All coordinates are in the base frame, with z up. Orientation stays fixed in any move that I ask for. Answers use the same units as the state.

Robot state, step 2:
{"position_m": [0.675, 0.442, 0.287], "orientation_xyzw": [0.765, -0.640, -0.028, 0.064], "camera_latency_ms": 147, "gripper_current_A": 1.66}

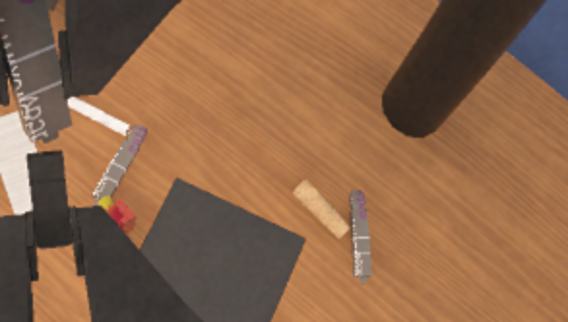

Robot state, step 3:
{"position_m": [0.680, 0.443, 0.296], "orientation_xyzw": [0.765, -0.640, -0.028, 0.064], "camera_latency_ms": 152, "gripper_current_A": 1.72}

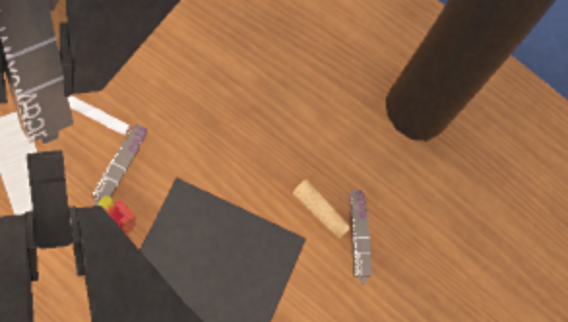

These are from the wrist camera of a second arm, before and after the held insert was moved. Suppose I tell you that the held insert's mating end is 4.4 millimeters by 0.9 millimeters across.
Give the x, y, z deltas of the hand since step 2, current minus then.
[0.005, 0.001, 0.009]

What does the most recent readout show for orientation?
[0.765, -0.640, -0.028, 0.064]

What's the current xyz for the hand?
[0.680, 0.443, 0.296]
